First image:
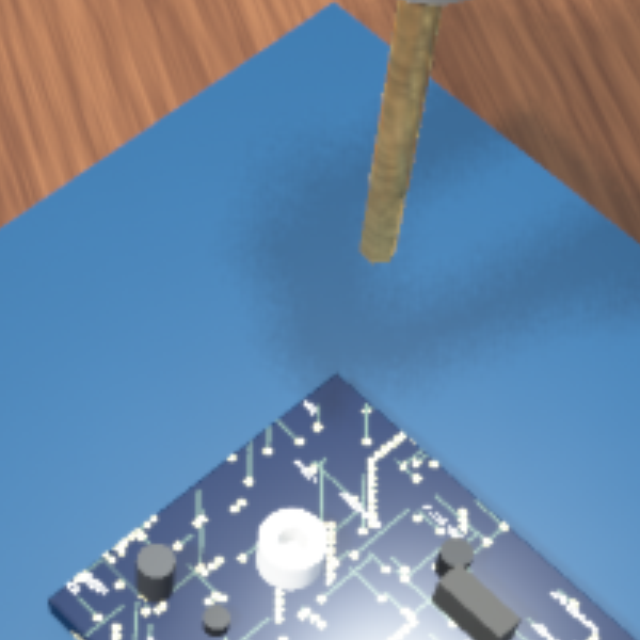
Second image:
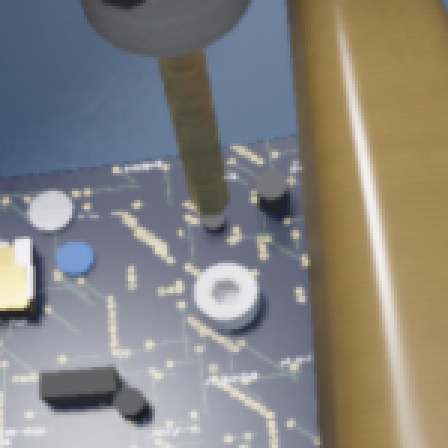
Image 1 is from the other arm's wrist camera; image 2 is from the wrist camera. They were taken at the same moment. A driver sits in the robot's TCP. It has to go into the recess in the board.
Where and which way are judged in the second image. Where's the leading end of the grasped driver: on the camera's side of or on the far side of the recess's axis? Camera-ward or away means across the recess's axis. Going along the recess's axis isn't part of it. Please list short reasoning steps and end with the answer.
The second image: leading end at [210, 202], recess at [225, 290]
The first image: leading end at [377, 250], recess at [293, 539]
Let g be the gap along the axis, d the offset away from the second image's camera, and s the offset to the right in the second image
s ≈ 1.0 mm
In the second image it looks 9.3 mm out along the axis: 0.34 g + 0.94 d - 0.01 s = 9.3
In the first image it looks 30.1 mm out along the axis: 0.48 g - 0.75 d + 0.44 s = 30.1
Solving: g = 49.4 mm, d = -8.0 mm
Final answer: camera's side
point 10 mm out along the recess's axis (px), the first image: [300, 498]
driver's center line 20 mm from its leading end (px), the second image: [192, 109]
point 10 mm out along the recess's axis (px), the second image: [218, 266]
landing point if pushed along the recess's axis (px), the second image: [246, 339]
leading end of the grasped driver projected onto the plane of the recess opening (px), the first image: [327, 492]
